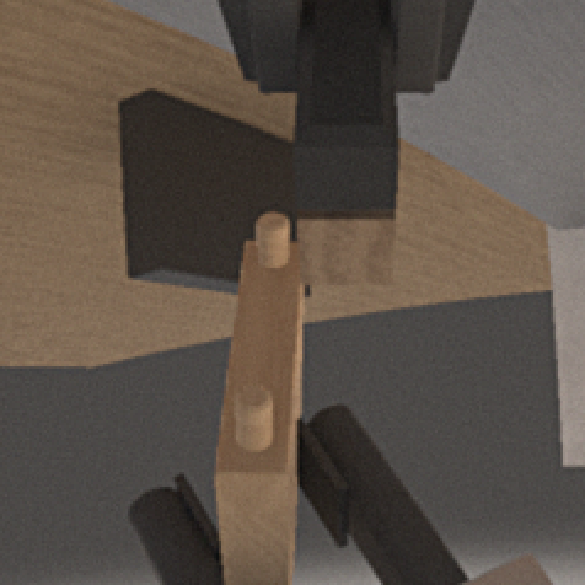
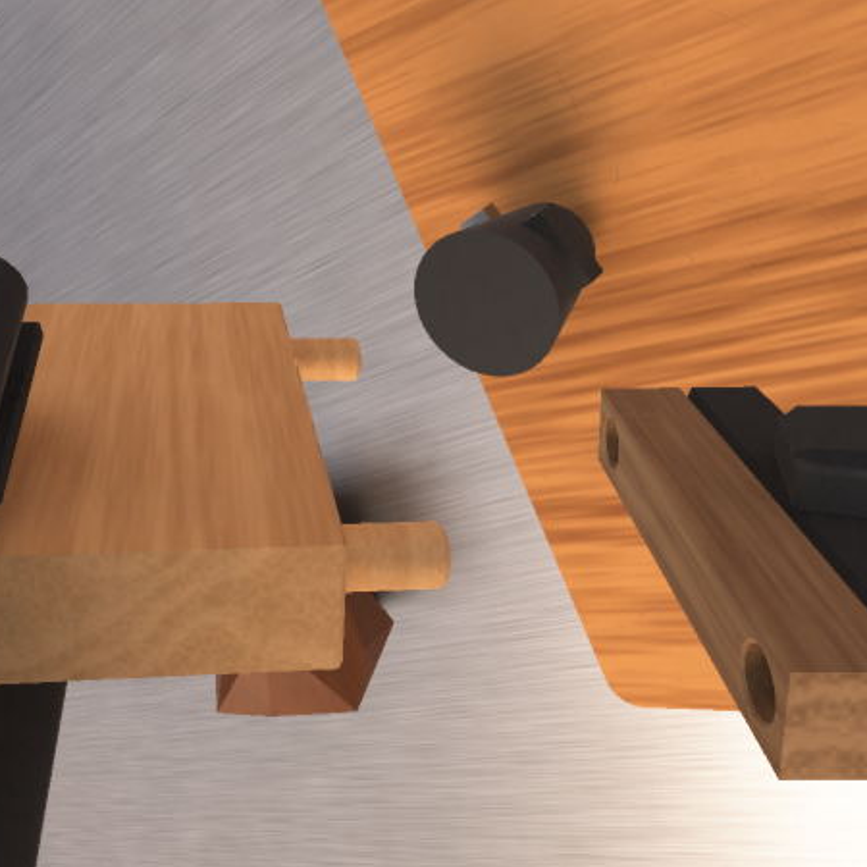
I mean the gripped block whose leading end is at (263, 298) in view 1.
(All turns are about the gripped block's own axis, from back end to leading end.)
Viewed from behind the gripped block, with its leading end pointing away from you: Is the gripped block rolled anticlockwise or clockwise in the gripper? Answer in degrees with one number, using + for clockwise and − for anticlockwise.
-30.1

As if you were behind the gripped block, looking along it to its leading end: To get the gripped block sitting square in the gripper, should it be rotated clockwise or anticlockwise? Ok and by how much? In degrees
30.1° clockwise

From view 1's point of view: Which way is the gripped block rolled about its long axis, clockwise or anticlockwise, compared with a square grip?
clockwise
